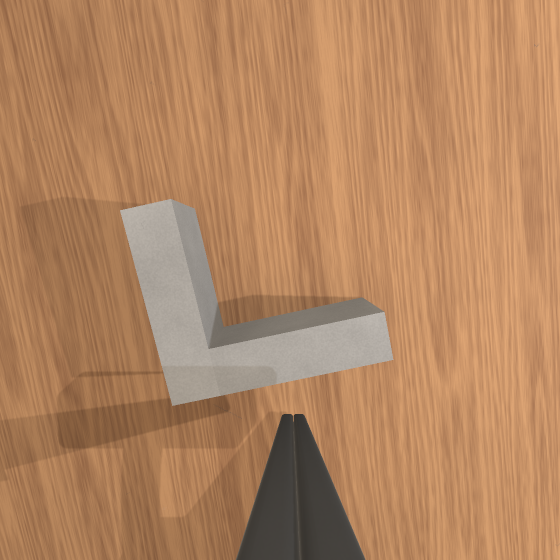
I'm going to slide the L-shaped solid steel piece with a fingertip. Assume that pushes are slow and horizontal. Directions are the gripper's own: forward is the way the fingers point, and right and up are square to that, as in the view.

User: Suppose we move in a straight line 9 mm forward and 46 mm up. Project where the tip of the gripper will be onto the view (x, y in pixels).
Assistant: (295, 311)

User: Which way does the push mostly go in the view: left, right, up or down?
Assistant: up

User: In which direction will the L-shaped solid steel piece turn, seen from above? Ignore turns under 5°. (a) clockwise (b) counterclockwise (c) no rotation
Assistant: b

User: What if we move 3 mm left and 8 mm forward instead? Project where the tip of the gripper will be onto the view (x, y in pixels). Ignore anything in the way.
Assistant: (286, 408)

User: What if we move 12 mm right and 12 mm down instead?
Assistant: (320, 444)
